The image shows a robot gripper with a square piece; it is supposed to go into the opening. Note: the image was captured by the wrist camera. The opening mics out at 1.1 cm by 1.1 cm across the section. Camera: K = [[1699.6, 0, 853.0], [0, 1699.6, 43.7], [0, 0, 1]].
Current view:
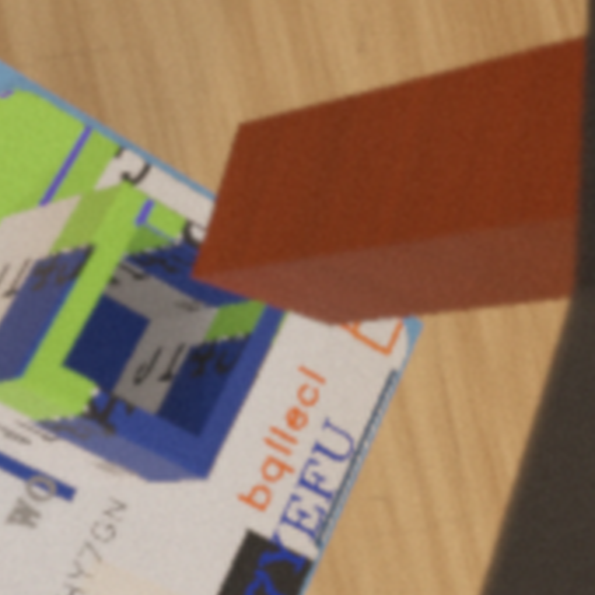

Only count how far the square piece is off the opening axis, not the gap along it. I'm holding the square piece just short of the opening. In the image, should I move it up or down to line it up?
down

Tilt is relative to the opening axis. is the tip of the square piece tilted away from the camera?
no

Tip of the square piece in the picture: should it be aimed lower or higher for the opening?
lower

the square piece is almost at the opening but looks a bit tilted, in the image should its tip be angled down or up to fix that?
its tip should be angled down.

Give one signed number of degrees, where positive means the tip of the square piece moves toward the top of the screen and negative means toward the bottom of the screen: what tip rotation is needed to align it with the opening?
-2

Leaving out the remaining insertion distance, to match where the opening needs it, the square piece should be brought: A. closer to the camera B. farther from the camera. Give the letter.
A

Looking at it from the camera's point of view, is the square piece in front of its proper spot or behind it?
behind

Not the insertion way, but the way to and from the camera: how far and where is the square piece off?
2.8 mm too far from the camera

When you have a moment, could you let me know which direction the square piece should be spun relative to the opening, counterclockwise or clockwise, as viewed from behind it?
Clockwise

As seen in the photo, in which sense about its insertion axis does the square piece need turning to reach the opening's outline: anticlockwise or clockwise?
clockwise

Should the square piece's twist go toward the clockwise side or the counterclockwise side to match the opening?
clockwise
